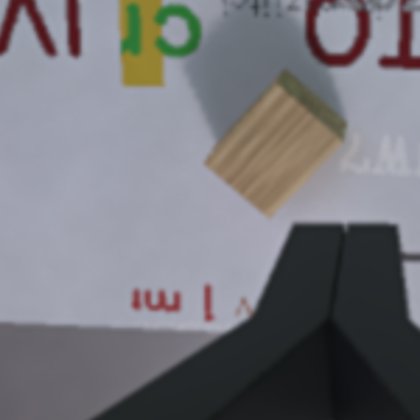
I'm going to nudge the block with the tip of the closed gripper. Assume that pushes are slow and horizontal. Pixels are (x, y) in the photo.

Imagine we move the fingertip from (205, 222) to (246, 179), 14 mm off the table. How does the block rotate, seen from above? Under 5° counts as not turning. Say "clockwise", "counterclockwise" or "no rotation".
no rotation
